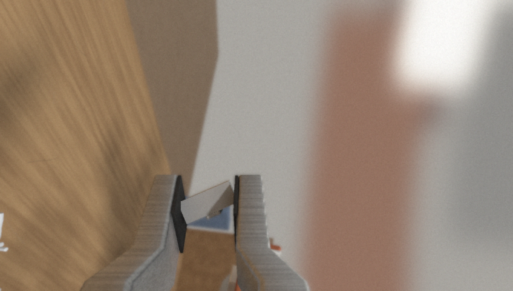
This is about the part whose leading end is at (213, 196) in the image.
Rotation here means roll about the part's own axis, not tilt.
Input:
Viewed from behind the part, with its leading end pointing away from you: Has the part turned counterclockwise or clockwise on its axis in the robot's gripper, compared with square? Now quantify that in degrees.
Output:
counterclockwise, 23°

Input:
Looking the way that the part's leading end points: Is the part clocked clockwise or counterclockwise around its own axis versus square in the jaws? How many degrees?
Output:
counterclockwise, 23°

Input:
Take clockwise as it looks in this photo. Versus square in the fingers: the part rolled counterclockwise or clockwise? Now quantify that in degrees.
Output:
counterclockwise, 23°
